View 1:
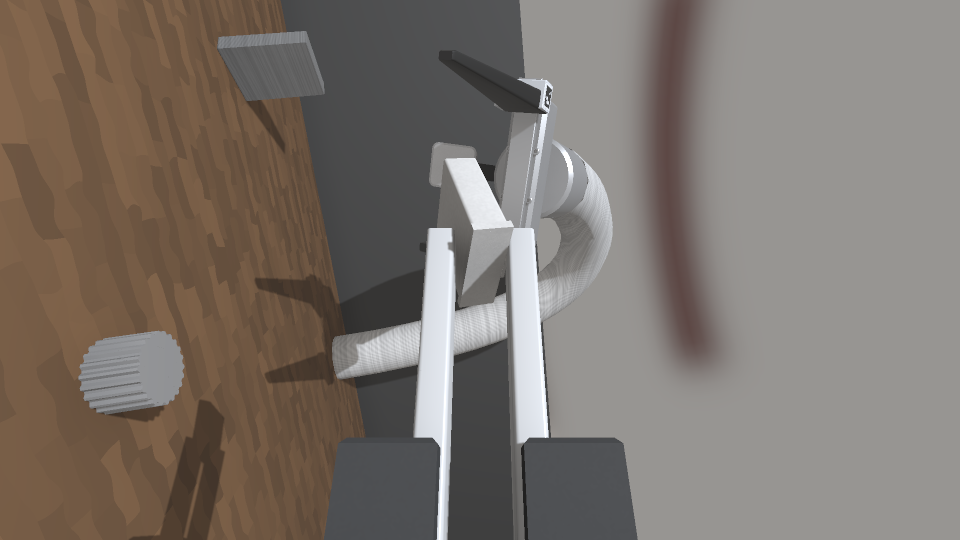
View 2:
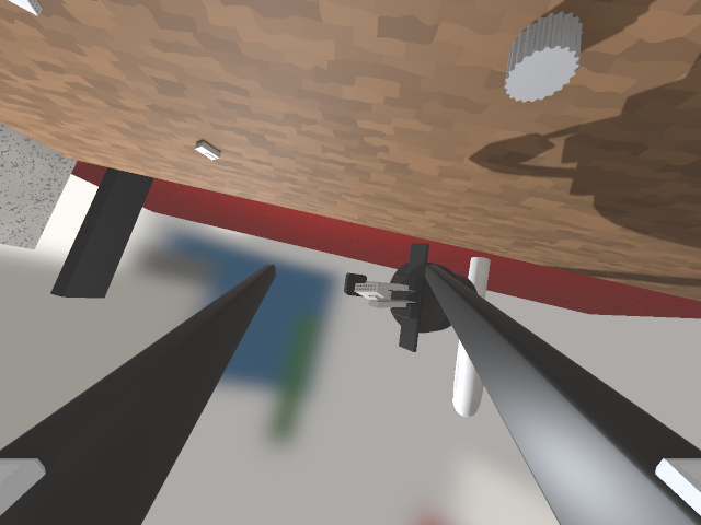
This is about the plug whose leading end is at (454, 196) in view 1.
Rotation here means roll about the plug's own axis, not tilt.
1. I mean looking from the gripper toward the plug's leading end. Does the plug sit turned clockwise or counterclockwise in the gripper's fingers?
clockwise

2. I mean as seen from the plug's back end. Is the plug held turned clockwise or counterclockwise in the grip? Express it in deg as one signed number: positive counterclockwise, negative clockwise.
-9

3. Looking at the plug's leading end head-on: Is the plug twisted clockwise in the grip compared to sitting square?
no

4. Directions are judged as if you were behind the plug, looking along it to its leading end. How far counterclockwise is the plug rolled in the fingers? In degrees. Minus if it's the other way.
-9
